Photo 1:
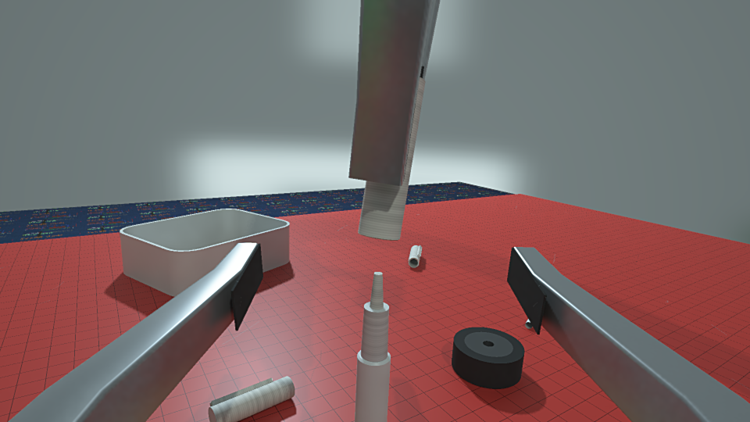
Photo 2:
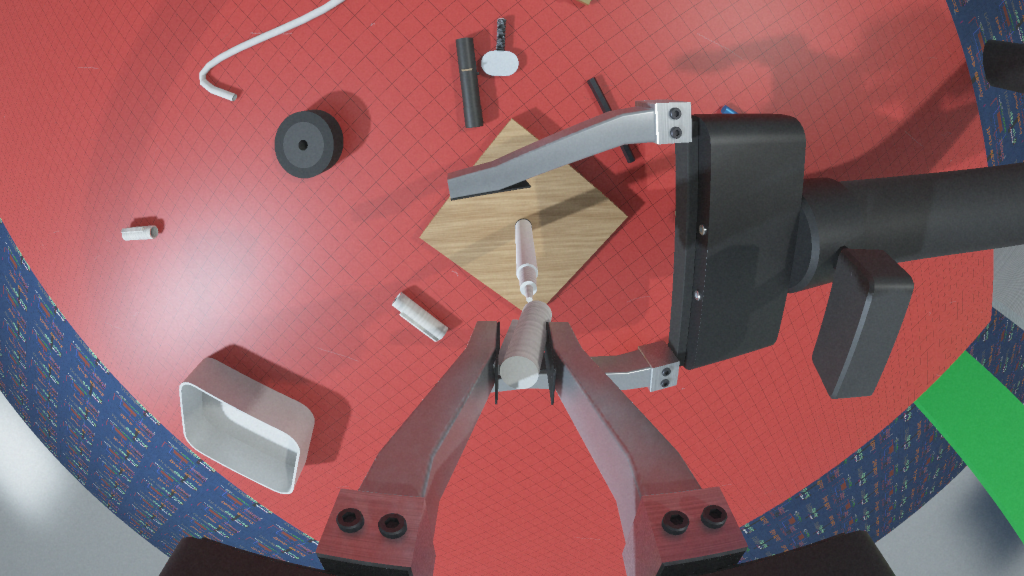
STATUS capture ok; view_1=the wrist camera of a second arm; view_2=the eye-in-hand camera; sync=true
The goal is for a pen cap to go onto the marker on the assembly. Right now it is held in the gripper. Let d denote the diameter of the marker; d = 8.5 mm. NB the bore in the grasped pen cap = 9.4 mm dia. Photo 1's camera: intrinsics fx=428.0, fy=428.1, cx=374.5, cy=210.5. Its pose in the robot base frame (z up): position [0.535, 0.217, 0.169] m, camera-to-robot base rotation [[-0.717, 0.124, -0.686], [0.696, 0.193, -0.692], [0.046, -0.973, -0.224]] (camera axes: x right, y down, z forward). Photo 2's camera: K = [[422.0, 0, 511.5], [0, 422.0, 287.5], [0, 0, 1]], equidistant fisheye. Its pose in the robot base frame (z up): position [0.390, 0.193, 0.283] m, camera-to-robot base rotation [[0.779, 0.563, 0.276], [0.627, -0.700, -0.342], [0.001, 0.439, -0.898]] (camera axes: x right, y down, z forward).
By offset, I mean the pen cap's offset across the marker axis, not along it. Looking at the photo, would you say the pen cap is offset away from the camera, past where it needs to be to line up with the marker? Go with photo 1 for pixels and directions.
No
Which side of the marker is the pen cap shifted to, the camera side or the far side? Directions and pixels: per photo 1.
The camera side, 2.6 mm.
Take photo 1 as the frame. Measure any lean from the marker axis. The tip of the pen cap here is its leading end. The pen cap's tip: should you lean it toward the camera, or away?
away
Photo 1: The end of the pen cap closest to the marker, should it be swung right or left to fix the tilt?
It should be swung right.
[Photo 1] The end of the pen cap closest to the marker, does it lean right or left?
It leans left.
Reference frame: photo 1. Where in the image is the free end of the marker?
[378, 273]
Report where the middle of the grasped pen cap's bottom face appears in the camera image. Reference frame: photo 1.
[378, 236]
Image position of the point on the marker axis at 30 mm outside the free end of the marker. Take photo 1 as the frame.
[383, 173]
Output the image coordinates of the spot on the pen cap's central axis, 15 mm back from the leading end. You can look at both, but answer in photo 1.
[386, 185]
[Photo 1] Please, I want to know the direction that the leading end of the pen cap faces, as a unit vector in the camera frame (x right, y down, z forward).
[-0.16, 0.99, 0.06]
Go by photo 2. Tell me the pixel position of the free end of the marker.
[529, 299]
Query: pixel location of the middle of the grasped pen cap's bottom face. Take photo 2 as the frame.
[537, 314]
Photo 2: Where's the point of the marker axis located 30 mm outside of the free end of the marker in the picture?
[532, 337]
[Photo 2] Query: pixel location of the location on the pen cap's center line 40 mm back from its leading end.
[521, 364]
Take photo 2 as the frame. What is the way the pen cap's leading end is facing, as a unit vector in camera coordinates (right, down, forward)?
[0.18, -0.35, 0.92]
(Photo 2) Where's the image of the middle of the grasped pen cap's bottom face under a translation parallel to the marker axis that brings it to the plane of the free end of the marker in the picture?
[535, 300]
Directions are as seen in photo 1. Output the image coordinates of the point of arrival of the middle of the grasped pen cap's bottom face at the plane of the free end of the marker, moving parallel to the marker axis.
[376, 276]
